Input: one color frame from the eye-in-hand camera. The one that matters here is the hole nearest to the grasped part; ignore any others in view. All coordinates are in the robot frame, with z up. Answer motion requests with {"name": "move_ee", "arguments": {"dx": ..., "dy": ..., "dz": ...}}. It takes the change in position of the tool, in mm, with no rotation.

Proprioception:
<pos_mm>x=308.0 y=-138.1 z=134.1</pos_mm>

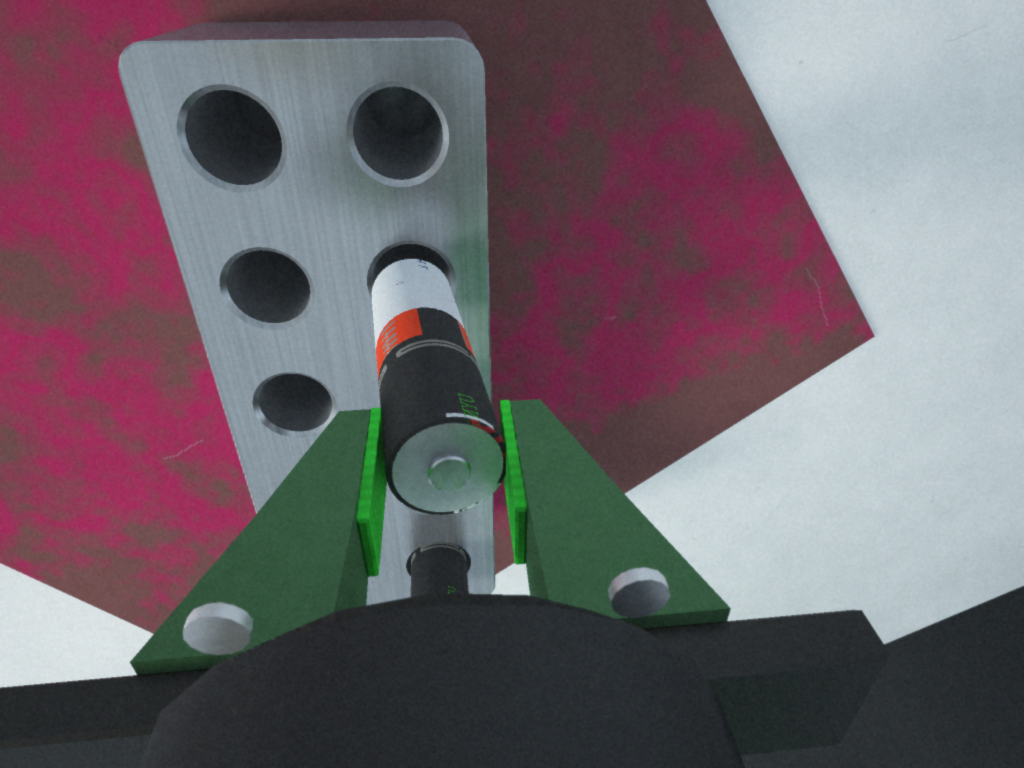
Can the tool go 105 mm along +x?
{"name": "move_ee", "arguments": {"dx": 105.0, "dy": 0.0, "dz": 0.0}}
